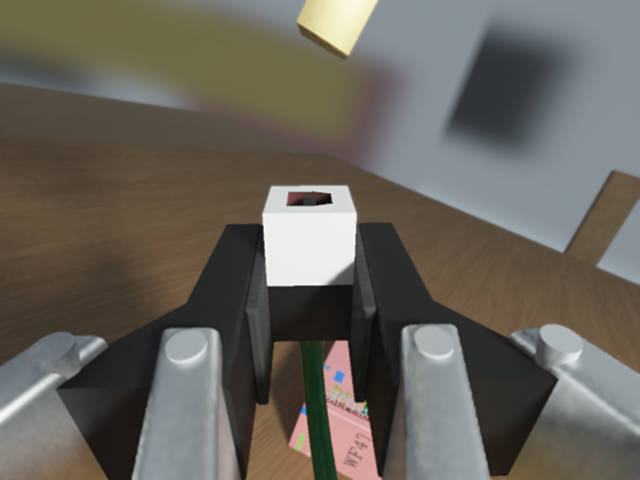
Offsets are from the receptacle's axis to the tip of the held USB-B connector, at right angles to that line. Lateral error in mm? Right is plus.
2 mm
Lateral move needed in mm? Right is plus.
-2 mm
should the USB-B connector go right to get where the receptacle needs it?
no
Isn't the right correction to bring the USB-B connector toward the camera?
No
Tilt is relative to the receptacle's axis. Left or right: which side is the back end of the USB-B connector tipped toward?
Right
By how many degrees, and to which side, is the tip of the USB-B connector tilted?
29° to the left
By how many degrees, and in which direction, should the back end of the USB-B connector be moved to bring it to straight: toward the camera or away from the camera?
3°, toward the camera
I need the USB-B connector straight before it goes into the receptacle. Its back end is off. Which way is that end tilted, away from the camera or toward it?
Away from the camera.
